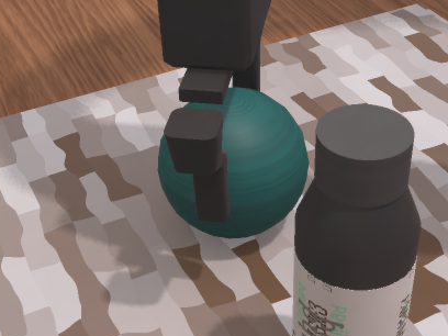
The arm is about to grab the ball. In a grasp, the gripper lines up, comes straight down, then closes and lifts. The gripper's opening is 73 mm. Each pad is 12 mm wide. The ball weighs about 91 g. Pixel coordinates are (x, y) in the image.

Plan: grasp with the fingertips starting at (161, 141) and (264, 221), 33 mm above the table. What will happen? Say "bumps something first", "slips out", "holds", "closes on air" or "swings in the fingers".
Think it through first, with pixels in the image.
Way in: clear.
The fingers overlap it by 32 mm from their tips.
Width at the pads: 61 mm
Once gripped, the pads press on it about 20° from head-on.
Weight: about 91 g
Center of mass: (233, 162), 15 mm horizontally from the middle of where it's gripped
The pads can hold that.
Answer: holds
